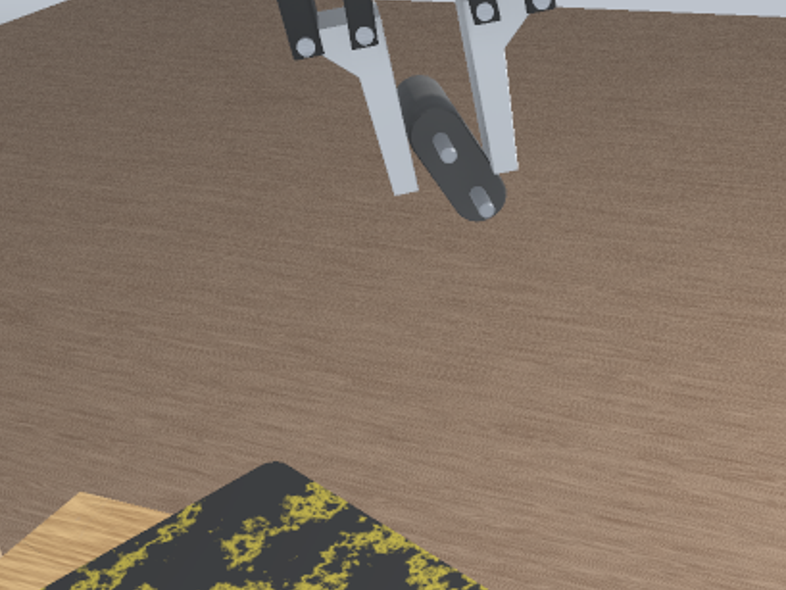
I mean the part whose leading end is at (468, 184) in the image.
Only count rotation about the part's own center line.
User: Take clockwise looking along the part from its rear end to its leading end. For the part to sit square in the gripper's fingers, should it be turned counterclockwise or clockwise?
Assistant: Counterclockwise
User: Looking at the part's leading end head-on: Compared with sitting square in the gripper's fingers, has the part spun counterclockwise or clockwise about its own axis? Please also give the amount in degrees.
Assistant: Counterclockwise, 22°
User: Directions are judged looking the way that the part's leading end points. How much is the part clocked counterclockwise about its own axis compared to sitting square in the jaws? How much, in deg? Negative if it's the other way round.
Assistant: -22
